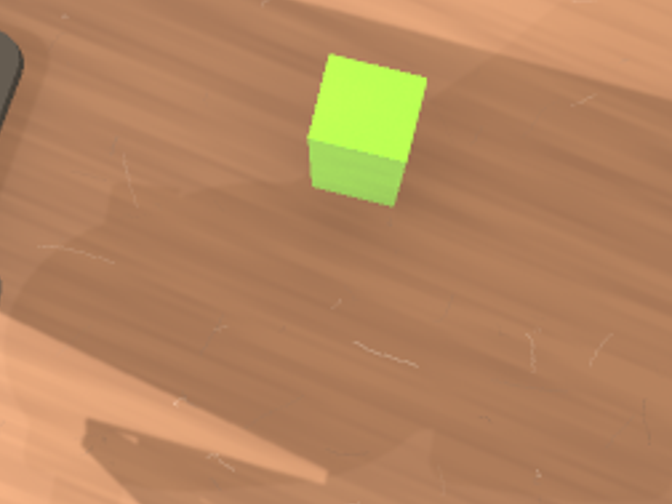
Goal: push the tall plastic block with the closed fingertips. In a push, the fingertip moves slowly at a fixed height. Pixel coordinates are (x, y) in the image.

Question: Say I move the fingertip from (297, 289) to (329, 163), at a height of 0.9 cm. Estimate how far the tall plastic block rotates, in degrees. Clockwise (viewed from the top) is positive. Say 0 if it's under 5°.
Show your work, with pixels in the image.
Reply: In the image, it goes mostly up.
The center of mass is at (364, 137). Projected to the push's height, it's at (362, 157).
The push's line passes left of the center of mass.
Pushing up, left of the center of mass, turns it clockwise.
Answer: 37
